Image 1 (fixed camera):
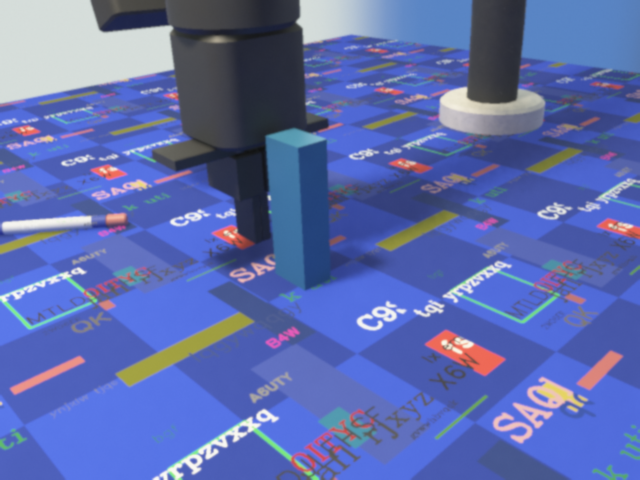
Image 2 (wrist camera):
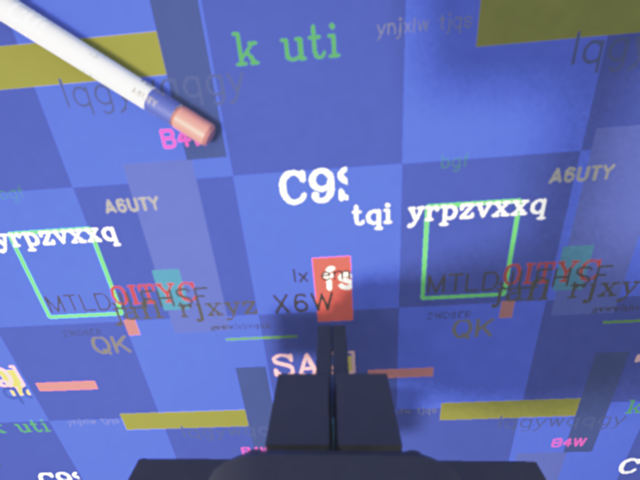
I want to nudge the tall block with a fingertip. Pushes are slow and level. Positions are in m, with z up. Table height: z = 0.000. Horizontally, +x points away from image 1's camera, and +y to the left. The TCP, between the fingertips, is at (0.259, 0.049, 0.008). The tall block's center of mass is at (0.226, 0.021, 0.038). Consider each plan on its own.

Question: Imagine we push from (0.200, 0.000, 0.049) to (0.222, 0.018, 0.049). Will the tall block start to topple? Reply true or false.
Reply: true

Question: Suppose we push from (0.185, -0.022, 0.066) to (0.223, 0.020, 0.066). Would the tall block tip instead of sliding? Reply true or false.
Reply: true

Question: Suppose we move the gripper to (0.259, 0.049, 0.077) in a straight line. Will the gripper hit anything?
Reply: No.

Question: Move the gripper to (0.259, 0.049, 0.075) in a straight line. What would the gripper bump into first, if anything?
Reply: Nothing

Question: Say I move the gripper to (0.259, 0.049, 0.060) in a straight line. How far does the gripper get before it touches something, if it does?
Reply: All the way
